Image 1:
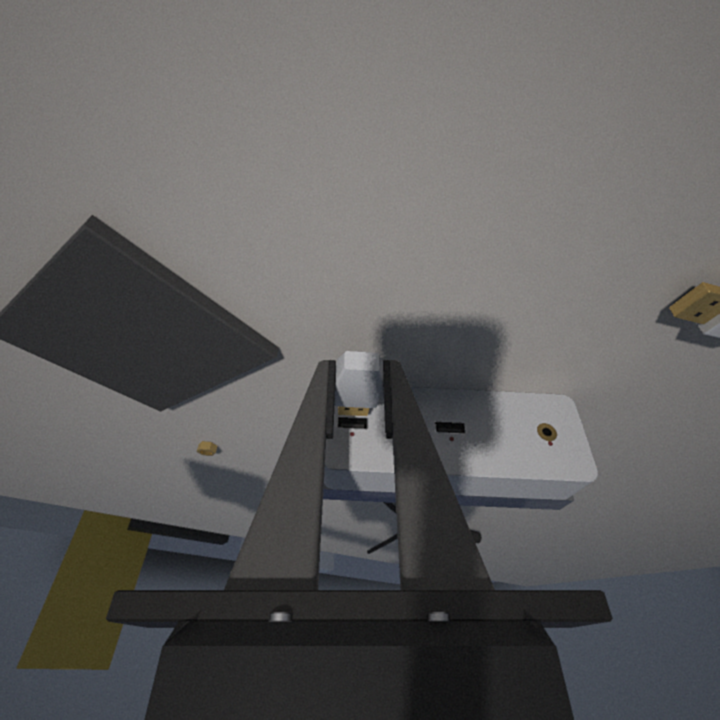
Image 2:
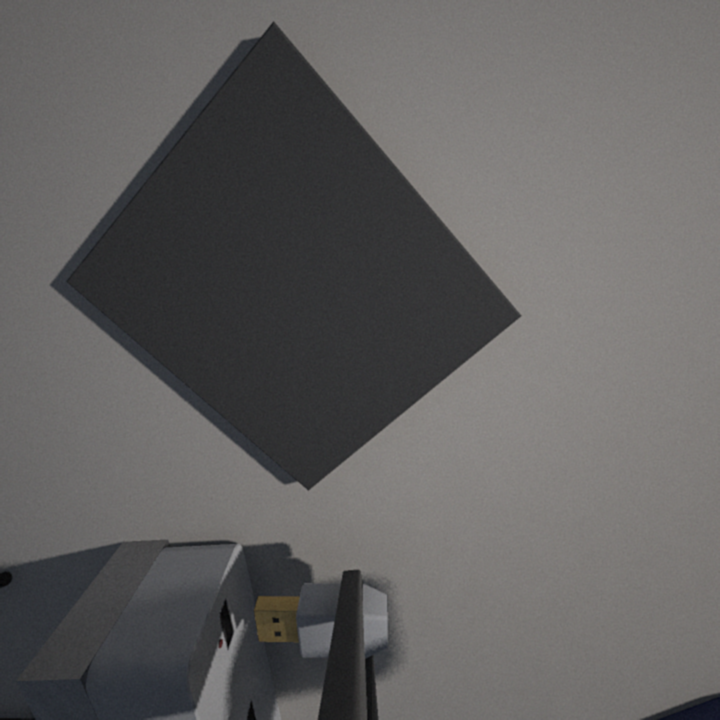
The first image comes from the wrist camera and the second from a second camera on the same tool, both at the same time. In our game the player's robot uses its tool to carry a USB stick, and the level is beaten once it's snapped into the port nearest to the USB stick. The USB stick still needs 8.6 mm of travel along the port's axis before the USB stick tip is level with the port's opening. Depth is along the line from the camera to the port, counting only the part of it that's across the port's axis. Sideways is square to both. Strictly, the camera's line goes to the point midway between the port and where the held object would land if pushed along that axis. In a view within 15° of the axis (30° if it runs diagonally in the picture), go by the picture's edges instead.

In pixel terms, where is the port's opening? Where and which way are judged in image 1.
(352,422)
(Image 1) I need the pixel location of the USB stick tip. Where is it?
(352,410)
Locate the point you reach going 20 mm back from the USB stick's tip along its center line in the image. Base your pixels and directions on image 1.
(357,385)
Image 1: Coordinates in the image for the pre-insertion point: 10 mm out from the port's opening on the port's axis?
(353,411)
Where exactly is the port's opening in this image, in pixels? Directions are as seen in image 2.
(226,624)
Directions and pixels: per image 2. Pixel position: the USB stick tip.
(258,618)
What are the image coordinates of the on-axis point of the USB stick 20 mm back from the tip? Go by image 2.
(330,619)
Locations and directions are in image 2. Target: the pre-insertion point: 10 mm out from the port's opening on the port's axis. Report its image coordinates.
(262,622)
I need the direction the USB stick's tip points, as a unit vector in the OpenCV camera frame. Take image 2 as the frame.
[-1.00, 0.02, 0.05]
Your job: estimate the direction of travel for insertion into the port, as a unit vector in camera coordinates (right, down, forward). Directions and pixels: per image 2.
[-1.00, 0.07, 0.05]
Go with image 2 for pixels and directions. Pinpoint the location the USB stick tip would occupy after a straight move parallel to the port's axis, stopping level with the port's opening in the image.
(227,620)
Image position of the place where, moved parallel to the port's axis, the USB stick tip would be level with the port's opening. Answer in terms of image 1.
(352,420)
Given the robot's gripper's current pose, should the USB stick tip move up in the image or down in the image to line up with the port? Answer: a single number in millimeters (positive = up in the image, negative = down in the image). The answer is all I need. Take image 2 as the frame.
-1
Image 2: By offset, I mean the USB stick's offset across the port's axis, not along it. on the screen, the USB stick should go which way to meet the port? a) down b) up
a
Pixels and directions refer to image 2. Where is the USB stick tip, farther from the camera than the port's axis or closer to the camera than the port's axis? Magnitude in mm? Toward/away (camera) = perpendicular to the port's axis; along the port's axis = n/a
0 mm
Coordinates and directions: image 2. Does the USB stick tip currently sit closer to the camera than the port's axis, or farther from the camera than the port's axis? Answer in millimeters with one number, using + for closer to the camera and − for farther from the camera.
0
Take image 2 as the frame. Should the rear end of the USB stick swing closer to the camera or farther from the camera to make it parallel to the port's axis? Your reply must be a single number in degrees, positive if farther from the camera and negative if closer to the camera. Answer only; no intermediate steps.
-2
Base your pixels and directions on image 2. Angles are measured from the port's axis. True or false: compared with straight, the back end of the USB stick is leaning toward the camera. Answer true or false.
false
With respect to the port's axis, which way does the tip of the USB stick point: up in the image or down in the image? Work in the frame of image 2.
up
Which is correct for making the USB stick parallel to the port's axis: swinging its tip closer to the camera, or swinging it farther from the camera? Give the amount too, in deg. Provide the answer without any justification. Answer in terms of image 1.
1° closer
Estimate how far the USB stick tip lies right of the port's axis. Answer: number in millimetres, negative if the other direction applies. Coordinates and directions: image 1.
0
